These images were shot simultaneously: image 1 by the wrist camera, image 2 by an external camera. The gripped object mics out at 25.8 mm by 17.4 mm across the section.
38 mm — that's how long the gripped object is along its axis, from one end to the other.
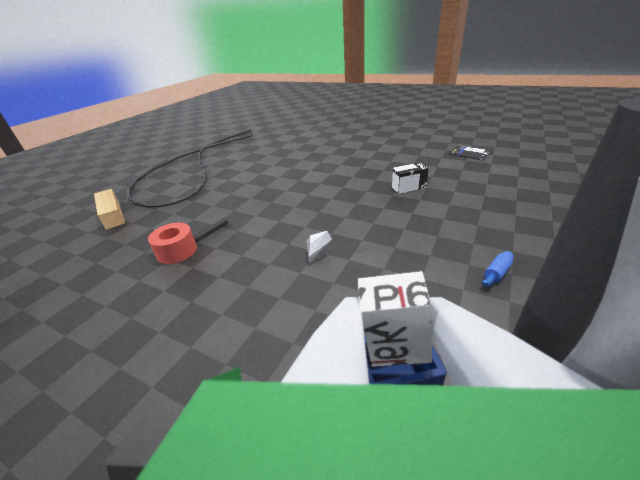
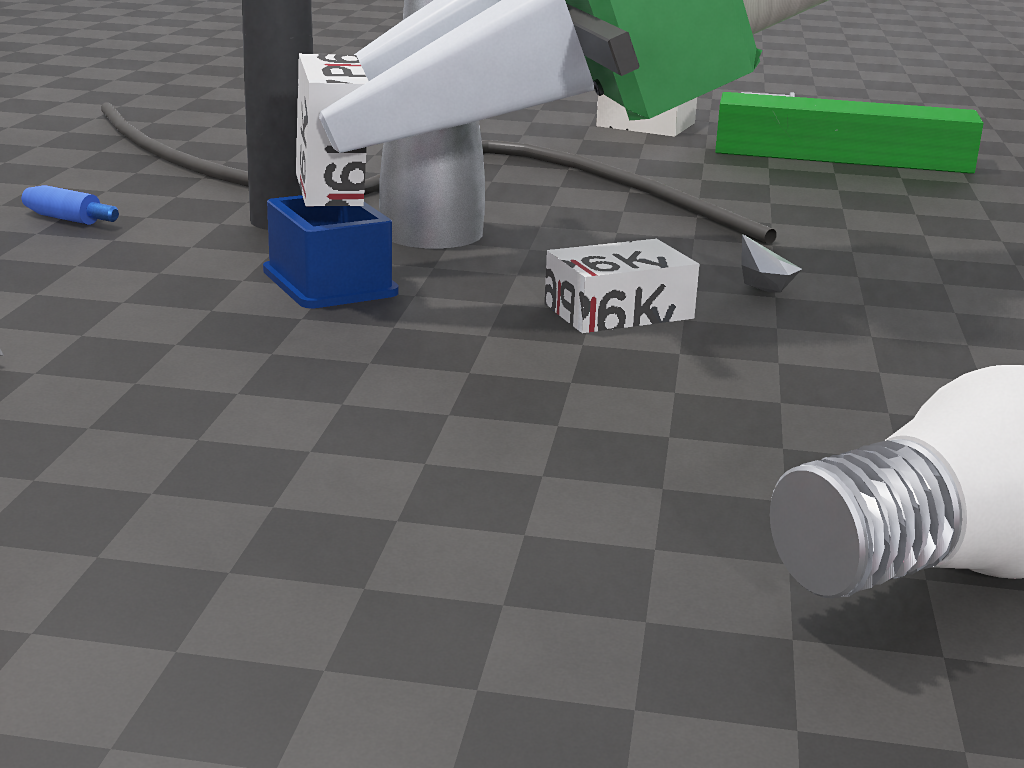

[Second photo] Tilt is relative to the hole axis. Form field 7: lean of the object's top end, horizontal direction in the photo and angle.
Right, 3°
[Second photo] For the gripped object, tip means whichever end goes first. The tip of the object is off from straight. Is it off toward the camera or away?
away
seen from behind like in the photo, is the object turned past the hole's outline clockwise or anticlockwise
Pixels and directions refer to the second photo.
clockwise
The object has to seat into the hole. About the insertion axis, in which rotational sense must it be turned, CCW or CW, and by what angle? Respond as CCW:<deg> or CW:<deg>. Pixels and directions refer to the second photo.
CCW:14
